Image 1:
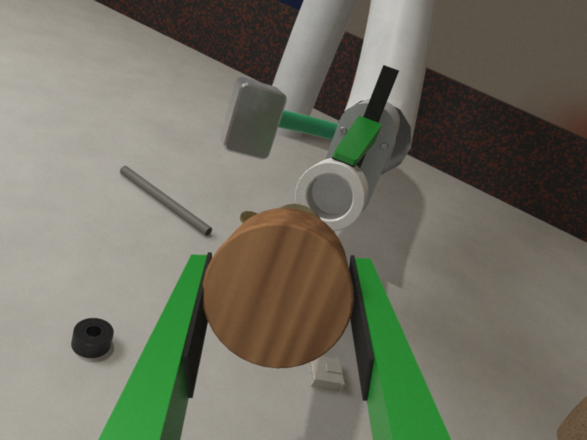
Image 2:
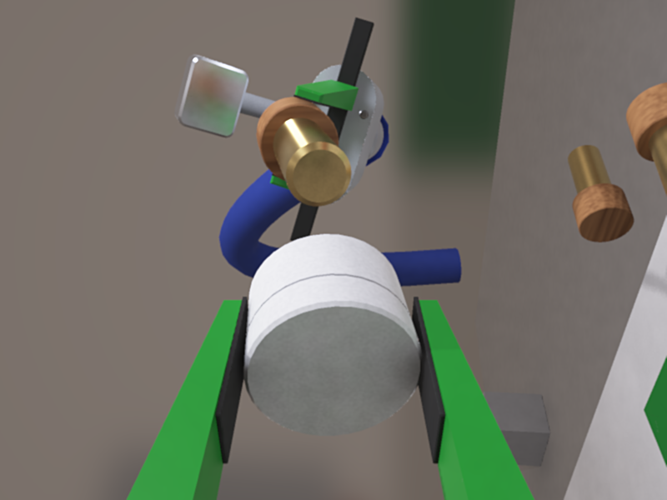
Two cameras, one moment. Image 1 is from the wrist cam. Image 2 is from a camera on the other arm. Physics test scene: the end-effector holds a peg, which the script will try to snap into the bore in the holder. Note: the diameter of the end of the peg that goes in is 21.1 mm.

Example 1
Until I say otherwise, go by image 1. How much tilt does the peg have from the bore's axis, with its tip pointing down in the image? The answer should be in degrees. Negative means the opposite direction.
3
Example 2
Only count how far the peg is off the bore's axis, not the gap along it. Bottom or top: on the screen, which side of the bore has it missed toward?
bottom
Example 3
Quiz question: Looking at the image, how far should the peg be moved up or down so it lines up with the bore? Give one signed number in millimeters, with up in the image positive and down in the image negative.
+2 mm
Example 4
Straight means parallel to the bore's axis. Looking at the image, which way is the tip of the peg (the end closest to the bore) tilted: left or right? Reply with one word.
left
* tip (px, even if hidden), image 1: x=294, y=233
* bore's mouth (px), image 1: x=329, y=197
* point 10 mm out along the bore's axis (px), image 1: x=326, y=201
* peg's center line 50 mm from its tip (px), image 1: x=283, y=272
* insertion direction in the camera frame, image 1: [0.22, -0.21, 0.95]
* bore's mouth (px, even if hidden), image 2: x=325, y=298
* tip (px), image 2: x=320, y=176
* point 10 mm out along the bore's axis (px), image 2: x=321, y=273
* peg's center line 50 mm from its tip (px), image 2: x=298, y=143
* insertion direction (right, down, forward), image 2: [0.08, 0.51, -0.86]
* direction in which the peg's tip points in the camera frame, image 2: [0.18, 0.38, -0.91]
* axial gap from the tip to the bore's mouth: 63 mm
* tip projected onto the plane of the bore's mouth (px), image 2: x=339, y=290
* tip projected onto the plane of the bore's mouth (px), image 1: x=323, y=201
